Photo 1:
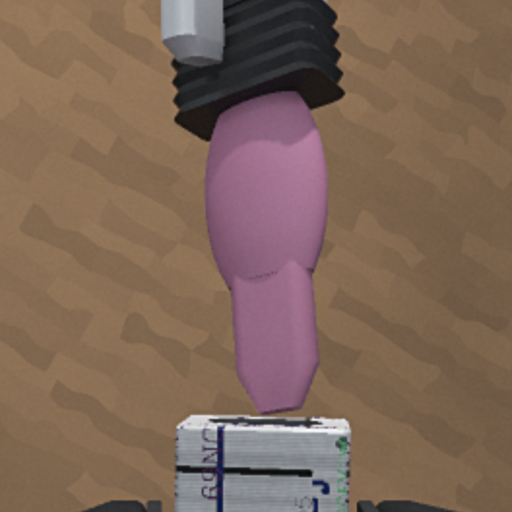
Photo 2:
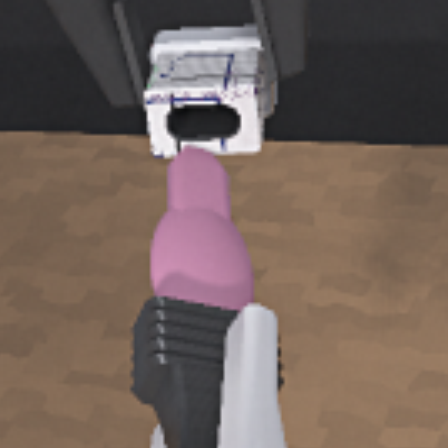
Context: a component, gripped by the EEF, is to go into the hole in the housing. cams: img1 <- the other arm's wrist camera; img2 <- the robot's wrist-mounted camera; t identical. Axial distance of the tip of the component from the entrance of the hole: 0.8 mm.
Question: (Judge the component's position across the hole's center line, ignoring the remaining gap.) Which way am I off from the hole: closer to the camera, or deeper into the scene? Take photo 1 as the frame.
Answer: Deeper into the scene.

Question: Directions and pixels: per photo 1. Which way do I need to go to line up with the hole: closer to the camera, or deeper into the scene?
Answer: Closer to the camera.

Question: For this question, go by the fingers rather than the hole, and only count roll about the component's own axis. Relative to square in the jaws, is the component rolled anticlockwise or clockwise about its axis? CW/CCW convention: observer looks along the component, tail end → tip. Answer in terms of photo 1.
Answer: anticlockwise

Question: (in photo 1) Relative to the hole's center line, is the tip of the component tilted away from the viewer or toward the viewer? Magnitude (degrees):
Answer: toward, 16.1°

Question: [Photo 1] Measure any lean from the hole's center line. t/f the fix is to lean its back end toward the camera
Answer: true

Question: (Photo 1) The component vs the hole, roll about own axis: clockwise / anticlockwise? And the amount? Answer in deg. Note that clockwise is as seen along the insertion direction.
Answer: clockwise, 26.5°

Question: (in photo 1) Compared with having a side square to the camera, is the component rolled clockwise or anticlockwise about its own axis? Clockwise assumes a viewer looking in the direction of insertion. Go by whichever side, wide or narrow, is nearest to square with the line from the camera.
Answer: clockwise

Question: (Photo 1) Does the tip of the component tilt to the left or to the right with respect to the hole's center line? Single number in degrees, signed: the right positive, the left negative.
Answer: 5.2

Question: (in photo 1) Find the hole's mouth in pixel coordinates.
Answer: (265, 421)

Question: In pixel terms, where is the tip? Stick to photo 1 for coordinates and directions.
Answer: (280, 410)

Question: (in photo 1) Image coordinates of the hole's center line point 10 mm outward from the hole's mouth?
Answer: (266, 329)

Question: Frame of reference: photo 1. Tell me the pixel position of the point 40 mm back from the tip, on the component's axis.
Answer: (256, 88)

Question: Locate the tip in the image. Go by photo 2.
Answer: (197, 152)

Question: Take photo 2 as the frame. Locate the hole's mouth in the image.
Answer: (203, 122)

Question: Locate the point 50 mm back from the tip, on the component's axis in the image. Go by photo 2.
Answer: (209, 400)

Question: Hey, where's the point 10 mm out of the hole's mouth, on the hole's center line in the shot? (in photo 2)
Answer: (196, 150)

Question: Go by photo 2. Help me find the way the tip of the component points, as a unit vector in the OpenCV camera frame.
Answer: [-0.13, -0.69, 0.72]

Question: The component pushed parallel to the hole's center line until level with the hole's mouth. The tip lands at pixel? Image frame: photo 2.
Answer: (197, 150)

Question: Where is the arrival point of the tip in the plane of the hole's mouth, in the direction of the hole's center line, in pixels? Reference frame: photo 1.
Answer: (280, 417)

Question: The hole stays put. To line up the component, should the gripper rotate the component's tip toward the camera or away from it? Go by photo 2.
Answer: Rotate the tip 13.3° away from the camera.

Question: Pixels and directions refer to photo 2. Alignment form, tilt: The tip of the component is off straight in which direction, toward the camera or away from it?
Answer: The tip is off straight by 13.3° toward the camera.

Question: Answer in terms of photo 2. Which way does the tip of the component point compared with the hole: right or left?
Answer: Left

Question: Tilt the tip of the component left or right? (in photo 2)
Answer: Right
